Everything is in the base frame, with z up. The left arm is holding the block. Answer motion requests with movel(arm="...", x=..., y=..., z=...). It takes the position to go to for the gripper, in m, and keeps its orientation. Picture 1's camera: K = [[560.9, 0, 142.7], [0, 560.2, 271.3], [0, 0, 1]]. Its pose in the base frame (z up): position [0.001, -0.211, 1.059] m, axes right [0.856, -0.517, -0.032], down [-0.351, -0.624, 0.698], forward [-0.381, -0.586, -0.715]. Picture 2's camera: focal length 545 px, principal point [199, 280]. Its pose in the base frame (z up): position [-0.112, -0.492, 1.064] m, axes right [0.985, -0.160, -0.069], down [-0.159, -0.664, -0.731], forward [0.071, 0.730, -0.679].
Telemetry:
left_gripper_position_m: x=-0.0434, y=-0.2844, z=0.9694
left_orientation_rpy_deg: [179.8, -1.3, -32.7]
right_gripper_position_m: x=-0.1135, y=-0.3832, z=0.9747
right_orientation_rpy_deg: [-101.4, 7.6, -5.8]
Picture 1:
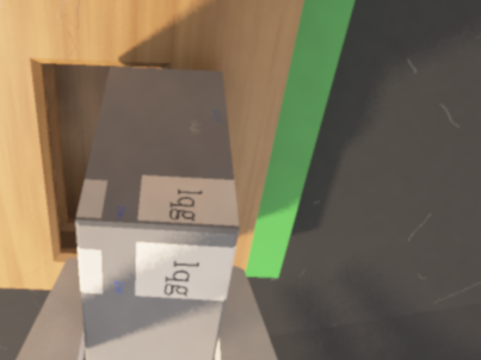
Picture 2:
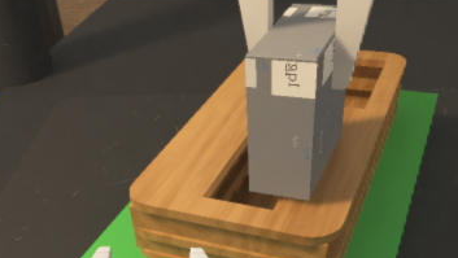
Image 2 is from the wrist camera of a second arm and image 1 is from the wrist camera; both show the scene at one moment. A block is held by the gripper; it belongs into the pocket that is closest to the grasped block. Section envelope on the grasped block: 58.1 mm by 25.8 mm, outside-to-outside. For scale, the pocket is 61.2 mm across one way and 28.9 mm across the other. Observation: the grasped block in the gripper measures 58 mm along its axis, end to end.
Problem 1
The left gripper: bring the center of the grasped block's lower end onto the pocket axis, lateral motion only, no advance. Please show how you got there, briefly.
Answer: Now at x=-0.0434, y=-0.2844, z=0.9694
Move by x=-0.0147, y=0.0054, z=0.0000
x: -0.0434 - 0.0147 = -0.0581
y: -0.2844 + 0.0054 = -0.2790
z: 0.9694 + 0.0000 = 0.9694
Answer: movel(arm="left", x=-0.0581, y=-0.2790, z=0.9694)

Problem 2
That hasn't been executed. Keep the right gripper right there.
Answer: movel(arm="right", x=-0.1135, y=-0.3832, z=0.9747)
